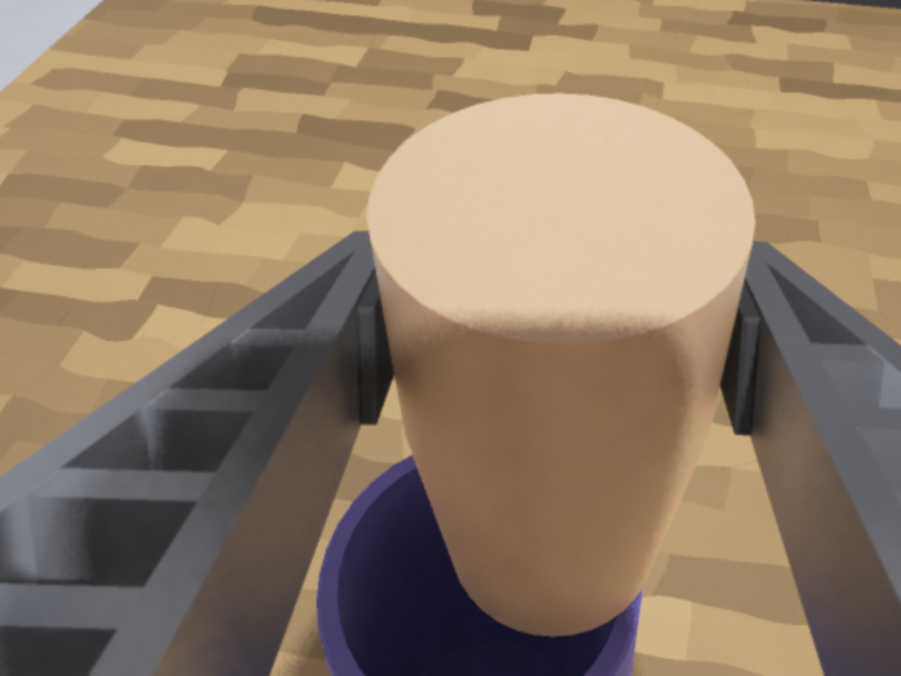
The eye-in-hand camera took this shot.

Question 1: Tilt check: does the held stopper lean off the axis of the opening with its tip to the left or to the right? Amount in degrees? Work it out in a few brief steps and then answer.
Tip at (552, 533)
30 mm back along its center line: (557, 332)
If it were straight, that would be at (558, 337)
The difference has a component of 0.2 px to the right
At about 11.66 px/mm, that's 0.2 / 11.66 = 0.0 mm
Its back end leans asin(0.0 / 30) = 0° that way
Answer: 0°

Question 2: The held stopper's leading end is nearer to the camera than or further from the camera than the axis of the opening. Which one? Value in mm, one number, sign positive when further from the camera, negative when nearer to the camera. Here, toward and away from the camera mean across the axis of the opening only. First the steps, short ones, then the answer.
Tip at (552, 533), opening at (480, 571)
Gap along the axis ≈ 1.8 mm
Pushed straight in, it lands at (552, 543)
Its miss has a component of 25.4 px further from the camera
Scale that way ≈ 9.2 px/mm
Offset = 25.4 / 9.2 = 2.8 mm
Answer: 2.8

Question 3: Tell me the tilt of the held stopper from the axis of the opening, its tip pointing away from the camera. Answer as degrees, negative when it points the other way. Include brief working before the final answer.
Tip at (552, 533)
30 mm back along its center line: (557, 332)
If it were straight, that would be at (558, 337)
The difference has a component of 5.6 px further from the camera
At about 8.96 px/mm, that's 5.6 / 8.96 = 0.6 mm
Its back end leans asin(0.6 / 30) = 1° that way, so its tip points nearer to the camera
Answer: -1
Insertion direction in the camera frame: [-0.02, 0.81, 0.59]
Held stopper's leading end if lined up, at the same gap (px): (480, 561)
